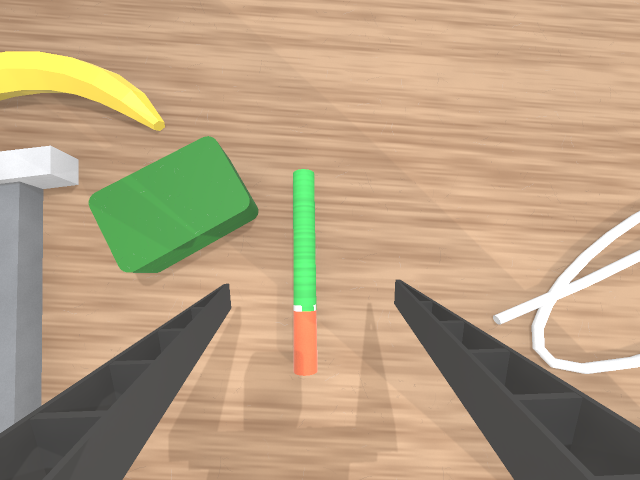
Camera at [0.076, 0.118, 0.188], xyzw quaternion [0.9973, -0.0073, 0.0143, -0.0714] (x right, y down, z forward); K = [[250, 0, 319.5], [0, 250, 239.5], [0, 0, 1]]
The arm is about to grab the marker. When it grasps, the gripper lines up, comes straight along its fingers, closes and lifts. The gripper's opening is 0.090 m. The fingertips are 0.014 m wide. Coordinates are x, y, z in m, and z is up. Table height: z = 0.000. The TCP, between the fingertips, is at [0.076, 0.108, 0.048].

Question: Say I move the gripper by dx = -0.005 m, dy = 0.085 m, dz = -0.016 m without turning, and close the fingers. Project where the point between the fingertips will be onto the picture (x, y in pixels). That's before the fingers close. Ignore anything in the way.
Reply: [304, 159]

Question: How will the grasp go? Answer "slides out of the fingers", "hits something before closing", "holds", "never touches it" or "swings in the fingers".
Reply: never touches it

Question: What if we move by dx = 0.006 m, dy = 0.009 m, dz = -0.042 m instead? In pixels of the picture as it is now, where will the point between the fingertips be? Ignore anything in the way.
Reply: [321, 277]

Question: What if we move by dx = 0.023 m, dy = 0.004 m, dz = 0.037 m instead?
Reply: [369, 289]

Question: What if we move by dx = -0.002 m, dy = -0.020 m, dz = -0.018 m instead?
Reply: [310, 325]
